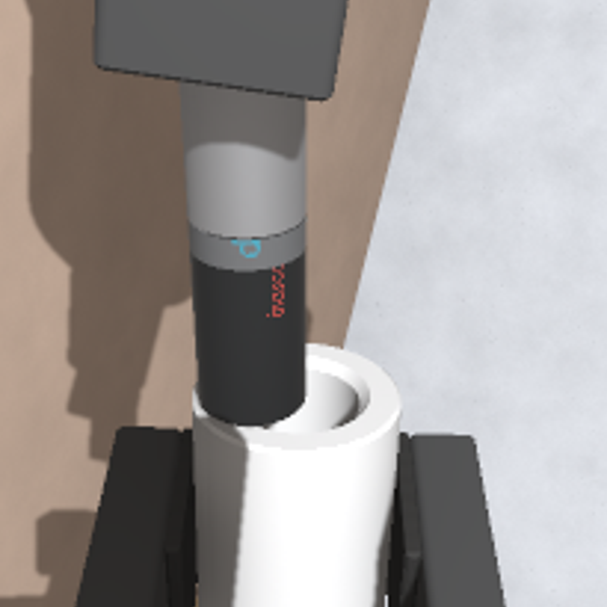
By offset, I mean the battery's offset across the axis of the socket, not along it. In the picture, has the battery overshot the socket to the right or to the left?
It has overshot to the left.

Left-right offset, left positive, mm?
4.4 mm

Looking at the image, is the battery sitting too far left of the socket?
Yes

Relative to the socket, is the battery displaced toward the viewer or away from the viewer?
Toward the viewer
